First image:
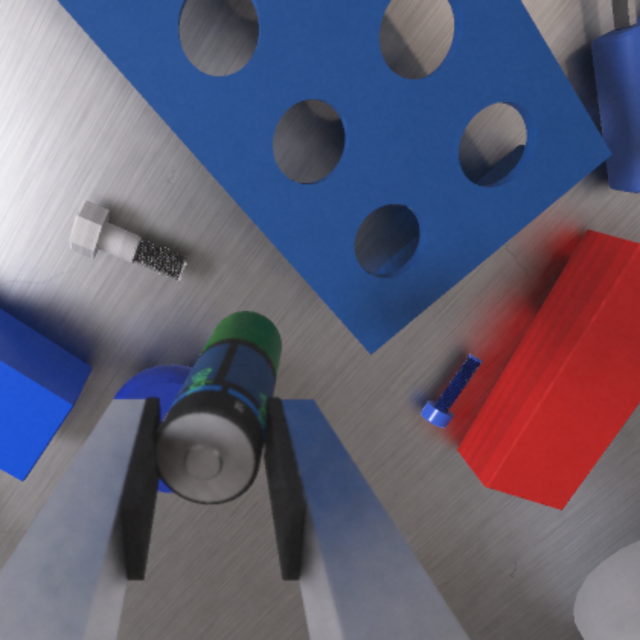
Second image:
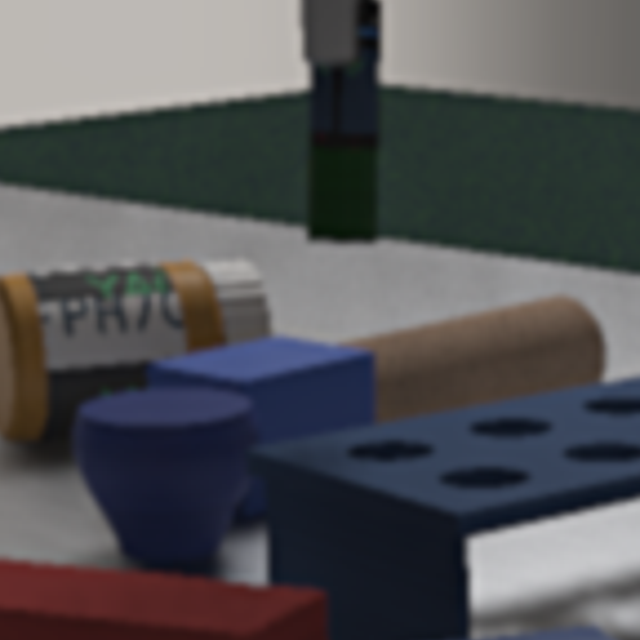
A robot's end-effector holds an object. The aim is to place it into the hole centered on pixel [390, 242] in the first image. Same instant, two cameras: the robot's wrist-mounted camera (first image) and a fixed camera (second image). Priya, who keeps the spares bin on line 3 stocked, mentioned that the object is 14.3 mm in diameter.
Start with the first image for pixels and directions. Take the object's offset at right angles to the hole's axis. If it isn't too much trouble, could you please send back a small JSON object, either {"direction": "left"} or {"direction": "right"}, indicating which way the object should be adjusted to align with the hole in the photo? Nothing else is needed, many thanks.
{"direction": "right"}
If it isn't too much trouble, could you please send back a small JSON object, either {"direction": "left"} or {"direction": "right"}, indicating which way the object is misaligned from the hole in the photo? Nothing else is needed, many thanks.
{"direction": "left"}
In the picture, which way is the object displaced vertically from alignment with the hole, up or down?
Down
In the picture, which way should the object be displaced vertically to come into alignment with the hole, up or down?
Up
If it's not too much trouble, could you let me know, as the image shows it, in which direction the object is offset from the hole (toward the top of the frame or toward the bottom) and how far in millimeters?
Toward the bottom of the frame, 14.4 mm
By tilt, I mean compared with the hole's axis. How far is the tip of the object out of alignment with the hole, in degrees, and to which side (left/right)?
9 degrees, right
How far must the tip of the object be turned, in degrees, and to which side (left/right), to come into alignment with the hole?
9 degrees, left
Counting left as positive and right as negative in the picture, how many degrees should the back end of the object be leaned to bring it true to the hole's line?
-9°
